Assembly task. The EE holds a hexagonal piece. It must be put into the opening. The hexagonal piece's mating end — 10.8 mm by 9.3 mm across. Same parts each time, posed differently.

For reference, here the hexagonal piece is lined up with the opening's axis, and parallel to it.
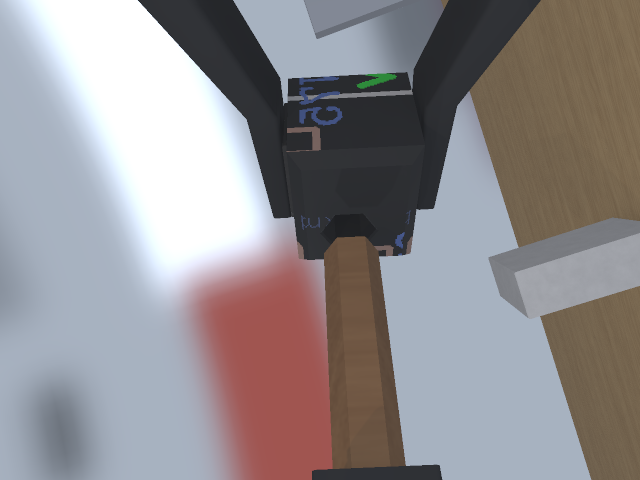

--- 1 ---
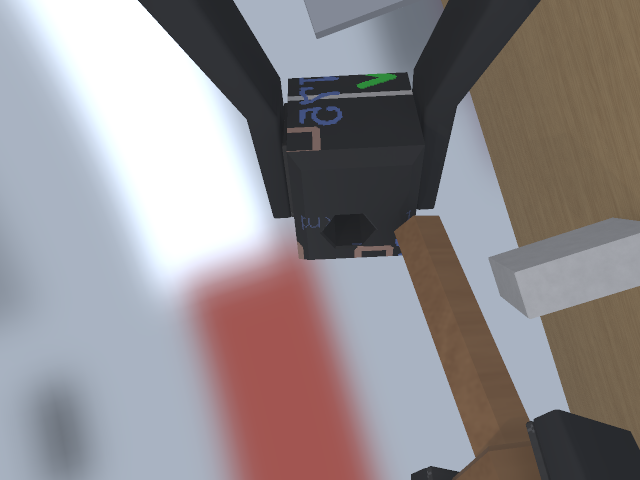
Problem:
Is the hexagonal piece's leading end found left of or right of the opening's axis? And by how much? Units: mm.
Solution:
Right, 13.8 mm

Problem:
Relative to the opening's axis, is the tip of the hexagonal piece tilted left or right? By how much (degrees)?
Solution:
Left, 9°

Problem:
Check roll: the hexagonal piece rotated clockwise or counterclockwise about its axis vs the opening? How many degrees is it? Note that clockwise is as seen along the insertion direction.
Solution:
Clockwise, 14°

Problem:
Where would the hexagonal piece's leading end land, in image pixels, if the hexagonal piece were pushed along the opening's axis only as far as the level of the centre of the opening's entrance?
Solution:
(417, 227)

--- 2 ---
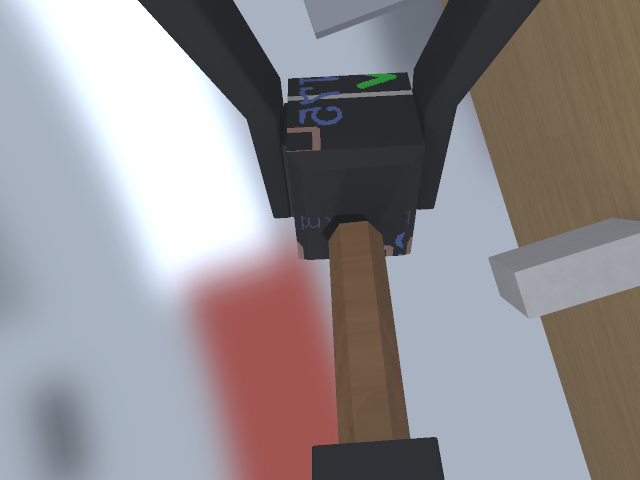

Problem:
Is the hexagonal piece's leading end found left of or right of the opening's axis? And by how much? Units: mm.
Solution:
Right, 1.1 mm

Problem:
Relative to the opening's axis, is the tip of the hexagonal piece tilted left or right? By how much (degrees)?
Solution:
0°

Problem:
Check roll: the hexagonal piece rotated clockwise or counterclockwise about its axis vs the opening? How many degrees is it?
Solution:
Counterclockwise, 5°

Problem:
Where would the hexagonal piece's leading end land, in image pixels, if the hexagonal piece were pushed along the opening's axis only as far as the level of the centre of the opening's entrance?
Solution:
(354, 228)

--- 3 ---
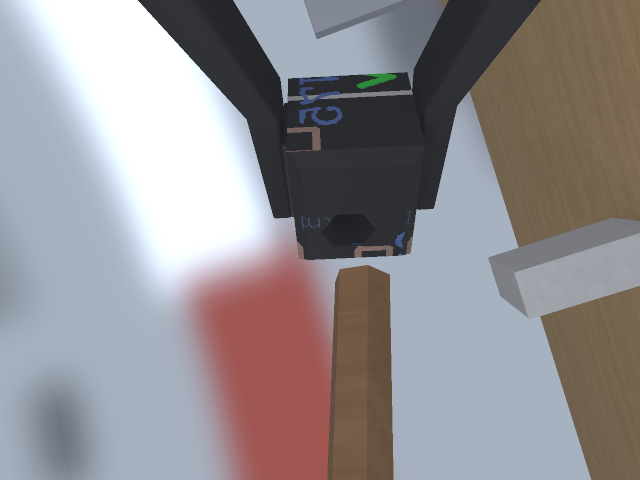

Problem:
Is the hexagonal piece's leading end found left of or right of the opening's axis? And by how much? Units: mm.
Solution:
Right, 1.6 mm

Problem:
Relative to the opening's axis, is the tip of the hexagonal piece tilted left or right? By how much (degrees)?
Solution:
Right, 5°

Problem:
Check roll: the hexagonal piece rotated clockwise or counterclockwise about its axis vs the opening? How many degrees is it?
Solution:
Counterclockwise, 20°

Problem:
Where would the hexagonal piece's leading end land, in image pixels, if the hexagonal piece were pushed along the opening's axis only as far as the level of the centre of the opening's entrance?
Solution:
(357, 229)

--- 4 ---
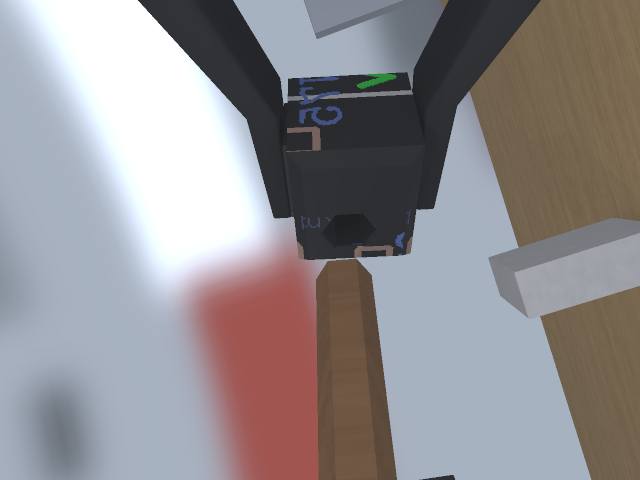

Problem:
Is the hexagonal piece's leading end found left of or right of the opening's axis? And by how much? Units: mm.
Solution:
Left, 1.8 mm

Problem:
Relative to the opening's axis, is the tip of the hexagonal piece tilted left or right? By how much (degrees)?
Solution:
0°

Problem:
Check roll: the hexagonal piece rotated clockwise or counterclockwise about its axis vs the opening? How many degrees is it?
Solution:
Counterclockwise, 3°

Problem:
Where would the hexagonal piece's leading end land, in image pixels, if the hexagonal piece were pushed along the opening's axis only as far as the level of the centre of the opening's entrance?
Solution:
(340, 236)

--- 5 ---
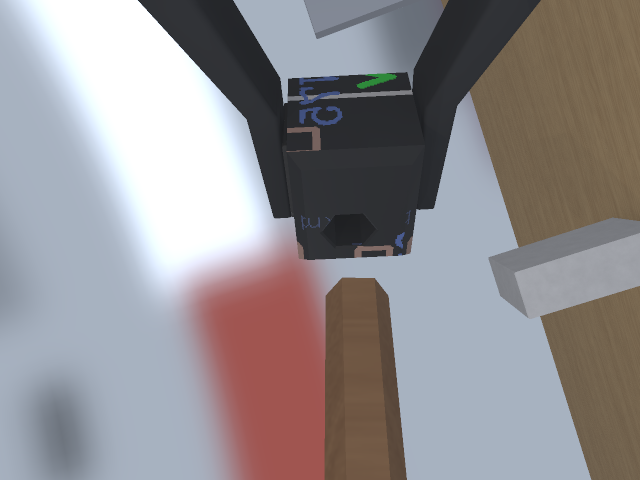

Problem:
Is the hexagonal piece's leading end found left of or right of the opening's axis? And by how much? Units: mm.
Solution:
Right, 0.4 mm

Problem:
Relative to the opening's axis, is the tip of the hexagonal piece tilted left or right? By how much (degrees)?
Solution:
Right, 2°

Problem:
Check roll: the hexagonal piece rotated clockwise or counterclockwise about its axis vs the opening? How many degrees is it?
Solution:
Clockwise, 2°

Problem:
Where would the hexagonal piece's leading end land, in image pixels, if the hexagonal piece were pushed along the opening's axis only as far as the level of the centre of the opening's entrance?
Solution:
(349, 212)

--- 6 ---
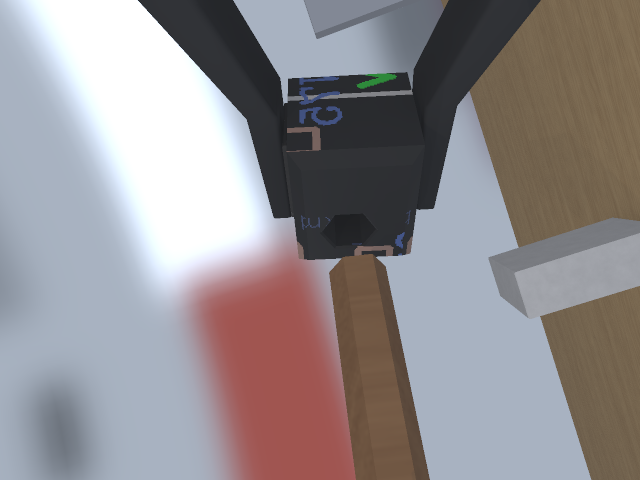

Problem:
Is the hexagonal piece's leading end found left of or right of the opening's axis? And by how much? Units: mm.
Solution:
Right, 0.9 mm

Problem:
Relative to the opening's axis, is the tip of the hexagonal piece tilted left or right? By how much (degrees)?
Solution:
Left, 4°

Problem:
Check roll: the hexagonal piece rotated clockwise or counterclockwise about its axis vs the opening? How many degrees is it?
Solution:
0°

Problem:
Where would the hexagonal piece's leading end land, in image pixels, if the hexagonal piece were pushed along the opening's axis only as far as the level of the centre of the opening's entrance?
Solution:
(353, 226)
